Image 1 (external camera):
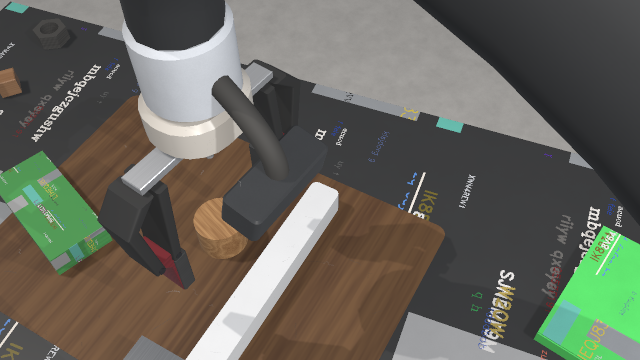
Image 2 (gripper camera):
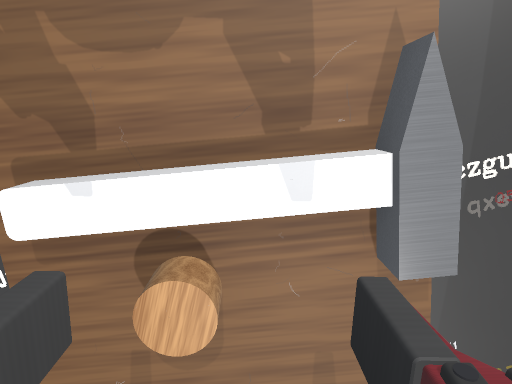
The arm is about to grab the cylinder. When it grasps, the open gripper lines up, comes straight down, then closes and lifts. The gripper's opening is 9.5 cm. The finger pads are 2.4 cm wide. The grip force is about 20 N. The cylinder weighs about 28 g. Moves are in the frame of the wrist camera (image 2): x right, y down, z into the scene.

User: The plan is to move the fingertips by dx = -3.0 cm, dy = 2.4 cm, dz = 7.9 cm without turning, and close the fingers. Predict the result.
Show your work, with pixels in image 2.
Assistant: Open fingertips: (95, 302) and (261, 305)
Their height above the table: 1.3 cm
Way in: clear.
The fingers overlap it by 1.8 cm from their tips.
Width at the pads: 4.3 cm
Once gripped, the pads press on it head-on.
Weight: about 28 g
Center of mass: (181, 303), 0.2 cm horizontally from the middle of where it's gripped
The pads can hold that.
Answer: It's held firmly, and lifts cleanly.

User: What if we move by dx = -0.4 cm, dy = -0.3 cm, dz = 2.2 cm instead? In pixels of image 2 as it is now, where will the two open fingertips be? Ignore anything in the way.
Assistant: (90, 280) and (327, 284)

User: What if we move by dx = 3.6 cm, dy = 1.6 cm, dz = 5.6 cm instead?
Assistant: (204, 300) and (391, 302)

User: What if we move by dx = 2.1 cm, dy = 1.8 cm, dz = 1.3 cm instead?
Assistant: (144, 344) and (397, 347)

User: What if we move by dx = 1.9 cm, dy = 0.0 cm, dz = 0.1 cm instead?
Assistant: (126, 307) and (406, 311)

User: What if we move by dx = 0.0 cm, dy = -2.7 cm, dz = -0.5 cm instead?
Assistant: (60, 229) and (357, 236)

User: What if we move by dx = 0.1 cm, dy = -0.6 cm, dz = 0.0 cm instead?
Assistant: (73, 290) and (357, 294)
